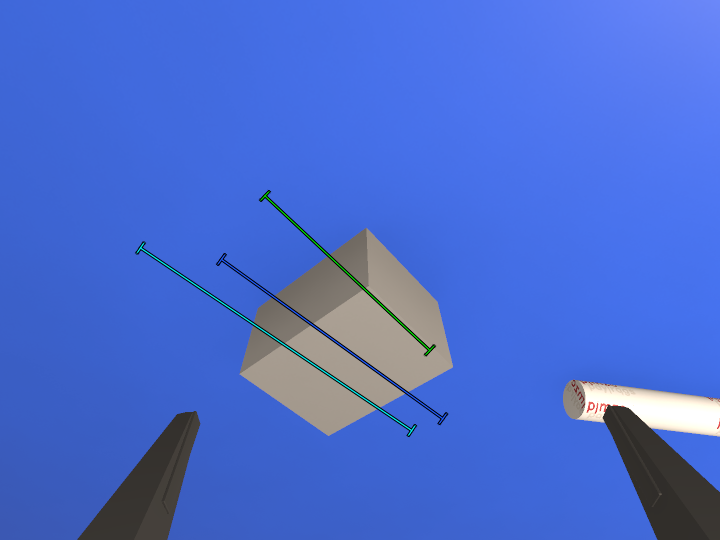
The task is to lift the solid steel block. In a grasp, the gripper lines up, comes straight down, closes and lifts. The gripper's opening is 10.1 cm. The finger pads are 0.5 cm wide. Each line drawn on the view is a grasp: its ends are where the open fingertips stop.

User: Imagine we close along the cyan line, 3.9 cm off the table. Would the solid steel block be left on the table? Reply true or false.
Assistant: true
